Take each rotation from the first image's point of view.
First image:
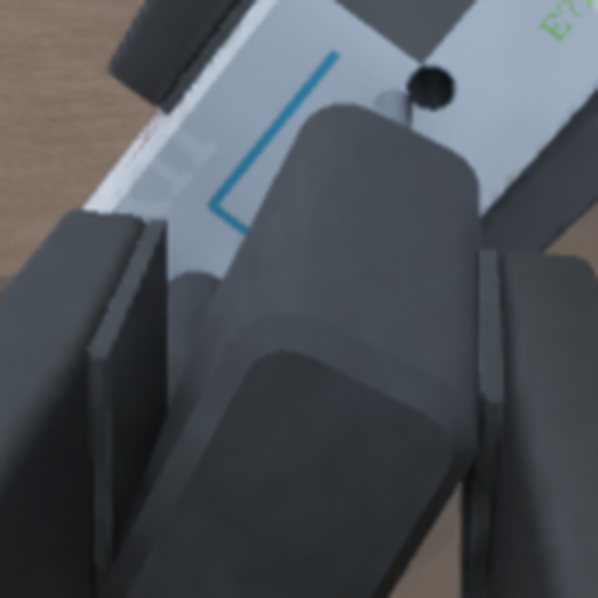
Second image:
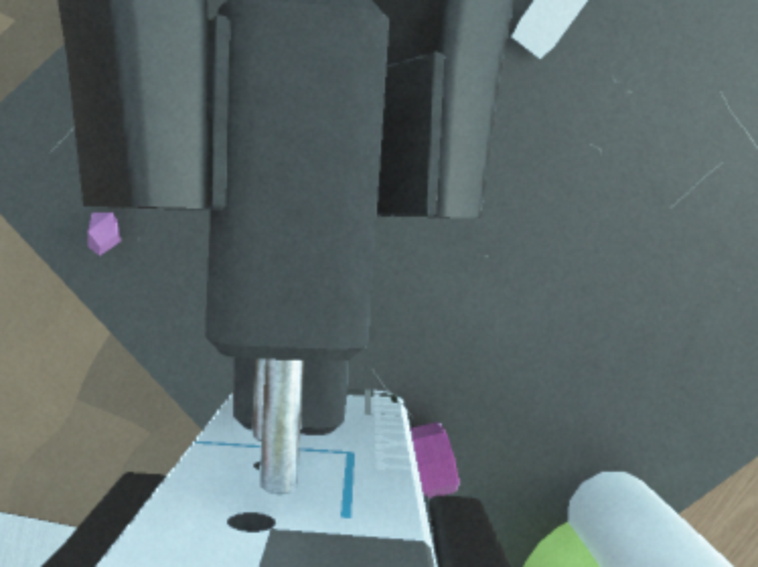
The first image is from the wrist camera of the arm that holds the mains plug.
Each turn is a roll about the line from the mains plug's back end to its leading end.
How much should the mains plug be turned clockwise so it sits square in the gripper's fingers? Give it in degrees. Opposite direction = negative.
-23
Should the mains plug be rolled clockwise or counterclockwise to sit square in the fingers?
Counterclockwise
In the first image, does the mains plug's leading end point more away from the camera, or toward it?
Away
